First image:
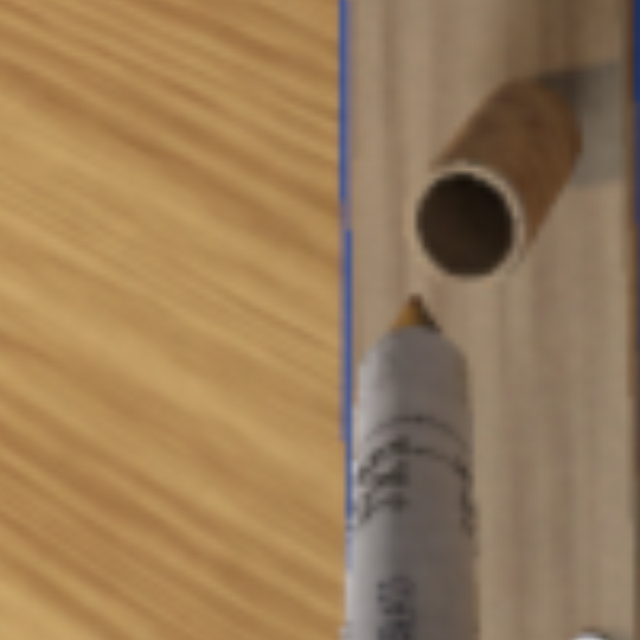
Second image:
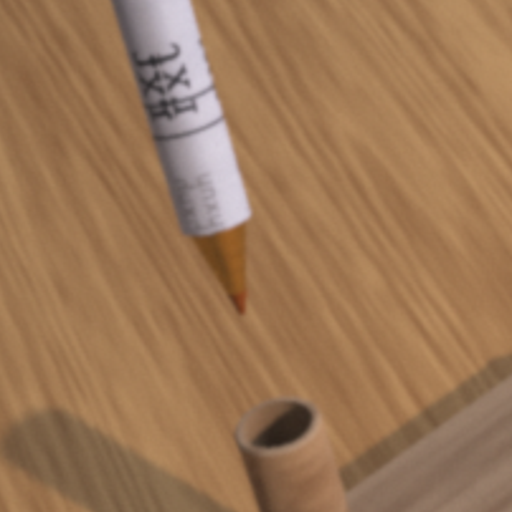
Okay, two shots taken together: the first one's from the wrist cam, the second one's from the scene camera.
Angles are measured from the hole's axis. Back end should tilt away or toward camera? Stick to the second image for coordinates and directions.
toward
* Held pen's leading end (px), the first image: (415, 299)
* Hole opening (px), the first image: (465, 225)
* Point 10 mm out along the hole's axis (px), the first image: (441, 260)
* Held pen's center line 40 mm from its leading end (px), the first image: (412, 582)
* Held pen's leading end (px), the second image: (242, 313)
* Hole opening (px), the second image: (277, 424)
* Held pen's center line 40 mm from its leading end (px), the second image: (159, 31)
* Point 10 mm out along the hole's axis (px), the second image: (261, 371)
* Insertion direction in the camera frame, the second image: [0.22, 0.74, 0.63]
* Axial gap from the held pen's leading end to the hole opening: 20.3 mm
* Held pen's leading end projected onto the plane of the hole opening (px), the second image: (277, 424)
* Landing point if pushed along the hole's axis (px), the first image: (466, 225)
